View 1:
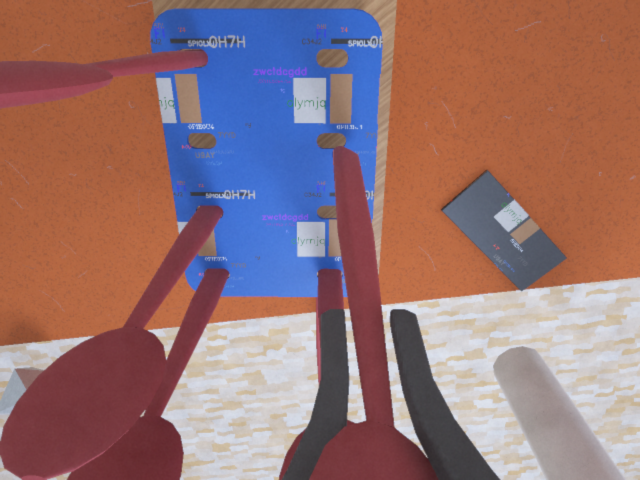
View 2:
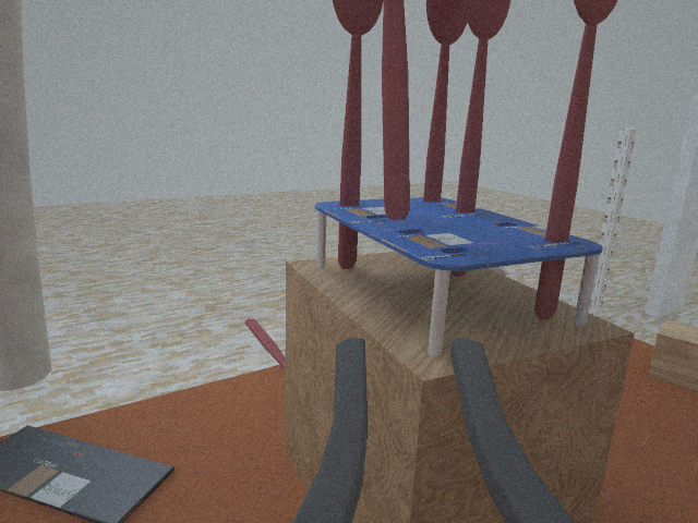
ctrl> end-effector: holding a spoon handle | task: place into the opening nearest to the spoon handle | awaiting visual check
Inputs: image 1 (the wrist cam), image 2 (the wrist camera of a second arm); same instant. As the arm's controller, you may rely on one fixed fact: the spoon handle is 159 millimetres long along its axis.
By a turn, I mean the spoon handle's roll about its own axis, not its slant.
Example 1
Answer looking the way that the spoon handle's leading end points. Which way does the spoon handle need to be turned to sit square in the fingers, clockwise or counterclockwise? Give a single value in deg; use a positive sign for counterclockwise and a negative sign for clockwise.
26

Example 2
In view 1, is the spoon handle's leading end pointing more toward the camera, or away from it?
Away

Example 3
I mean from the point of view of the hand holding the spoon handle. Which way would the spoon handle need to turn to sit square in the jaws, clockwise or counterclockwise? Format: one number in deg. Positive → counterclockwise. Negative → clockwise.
26
